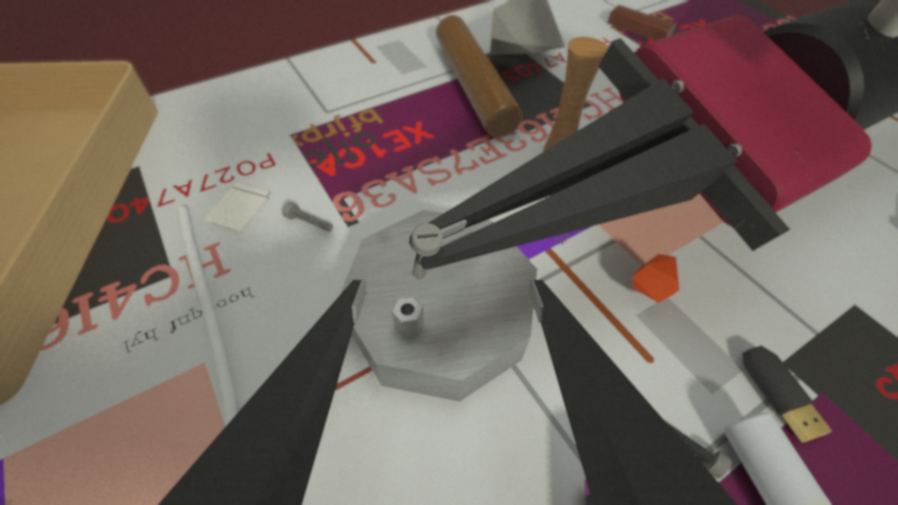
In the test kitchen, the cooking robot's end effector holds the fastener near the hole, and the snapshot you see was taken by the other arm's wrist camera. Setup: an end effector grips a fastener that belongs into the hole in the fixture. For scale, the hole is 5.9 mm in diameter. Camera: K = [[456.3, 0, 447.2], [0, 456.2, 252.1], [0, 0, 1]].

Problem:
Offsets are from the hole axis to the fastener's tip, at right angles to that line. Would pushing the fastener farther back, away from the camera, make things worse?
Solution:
Yes
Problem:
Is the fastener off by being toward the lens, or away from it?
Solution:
Away from the lens, 1.8 mm.
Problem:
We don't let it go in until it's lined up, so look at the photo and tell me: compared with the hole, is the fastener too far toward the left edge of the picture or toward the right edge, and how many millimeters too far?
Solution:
Toward the right edge, 5.5 mm
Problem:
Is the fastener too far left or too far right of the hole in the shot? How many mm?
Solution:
Right, 5.5 mm
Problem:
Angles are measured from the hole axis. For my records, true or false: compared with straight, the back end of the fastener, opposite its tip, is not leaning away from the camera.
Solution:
True
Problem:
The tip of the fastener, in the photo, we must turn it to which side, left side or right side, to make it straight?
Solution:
right
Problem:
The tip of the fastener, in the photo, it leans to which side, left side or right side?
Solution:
left
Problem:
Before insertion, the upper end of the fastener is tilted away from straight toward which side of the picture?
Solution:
Right
